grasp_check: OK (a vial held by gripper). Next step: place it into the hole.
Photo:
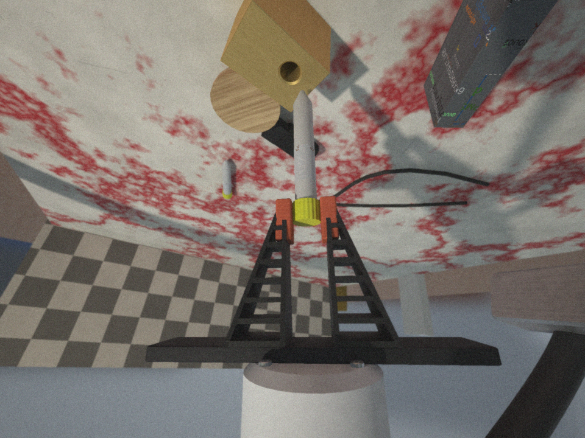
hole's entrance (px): [290, 73]
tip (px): [302, 91]
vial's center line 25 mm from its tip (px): [303, 126]
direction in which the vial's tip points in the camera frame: [-0.02, -0.95, 0.31]
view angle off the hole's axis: 33 degrees
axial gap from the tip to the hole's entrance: 6.5 mm
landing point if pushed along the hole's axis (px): [302, 85]
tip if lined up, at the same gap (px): [289, 80]
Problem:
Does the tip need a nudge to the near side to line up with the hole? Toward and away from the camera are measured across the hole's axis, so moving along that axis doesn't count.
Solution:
yes
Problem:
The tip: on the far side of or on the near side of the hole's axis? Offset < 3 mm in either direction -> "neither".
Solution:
far side
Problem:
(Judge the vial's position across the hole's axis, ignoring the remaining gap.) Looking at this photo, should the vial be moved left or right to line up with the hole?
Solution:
It should be moved left.
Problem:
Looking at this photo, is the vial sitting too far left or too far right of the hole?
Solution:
It's sitting too far right.
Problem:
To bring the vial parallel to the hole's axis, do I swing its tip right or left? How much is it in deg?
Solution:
6 degrees right
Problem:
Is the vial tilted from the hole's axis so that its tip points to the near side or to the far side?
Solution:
near side
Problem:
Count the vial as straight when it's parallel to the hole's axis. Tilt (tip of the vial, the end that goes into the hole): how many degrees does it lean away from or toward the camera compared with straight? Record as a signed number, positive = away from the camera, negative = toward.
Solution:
-8°
